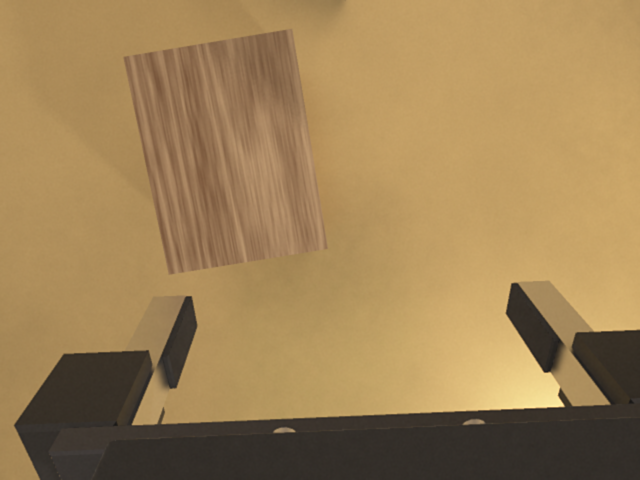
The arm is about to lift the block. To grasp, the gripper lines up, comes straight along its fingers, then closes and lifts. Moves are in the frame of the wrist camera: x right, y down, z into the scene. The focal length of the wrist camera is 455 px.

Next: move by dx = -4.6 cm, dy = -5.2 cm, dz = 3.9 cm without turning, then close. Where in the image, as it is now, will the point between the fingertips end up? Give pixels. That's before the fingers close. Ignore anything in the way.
(225, 154)

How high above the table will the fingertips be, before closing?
4.5 cm

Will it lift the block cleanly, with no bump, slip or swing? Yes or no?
Yes

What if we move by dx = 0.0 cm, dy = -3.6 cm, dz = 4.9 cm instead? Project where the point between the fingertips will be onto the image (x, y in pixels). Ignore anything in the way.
(343, 199)

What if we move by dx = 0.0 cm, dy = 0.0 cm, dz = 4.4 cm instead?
(344, 288)

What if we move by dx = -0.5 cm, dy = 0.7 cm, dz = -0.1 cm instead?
(334, 328)

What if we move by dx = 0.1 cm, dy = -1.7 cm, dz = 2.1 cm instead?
(352, 246)
